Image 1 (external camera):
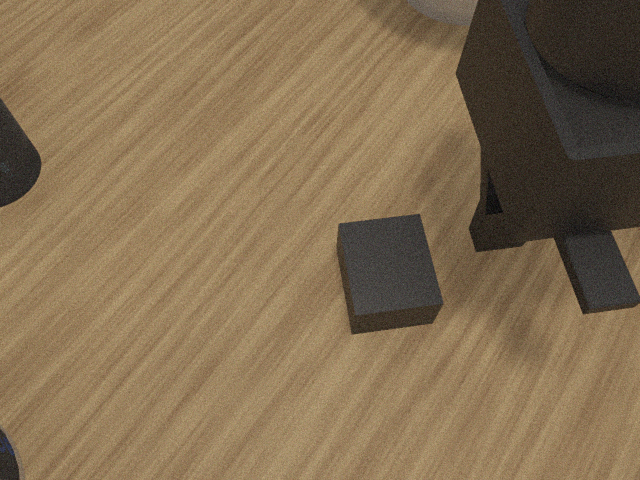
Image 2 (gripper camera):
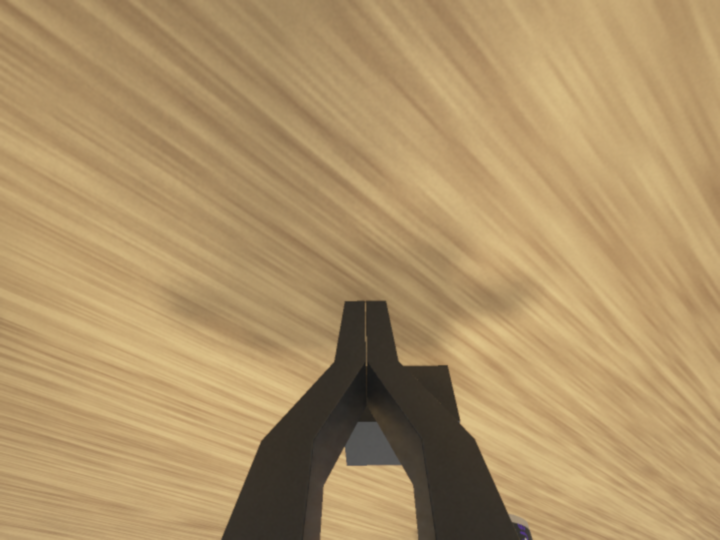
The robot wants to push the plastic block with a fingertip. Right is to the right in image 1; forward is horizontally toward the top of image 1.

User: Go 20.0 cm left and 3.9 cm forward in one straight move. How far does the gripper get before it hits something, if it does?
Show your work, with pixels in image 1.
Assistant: Path of the gripper's tip: (495, 237) to (73, 163)
Height above the table: 1.0 cm to 1.0 cm
After 2.7 cm, a finger hits the plastic block at (414, 230).
Answer: About 2.7 cm
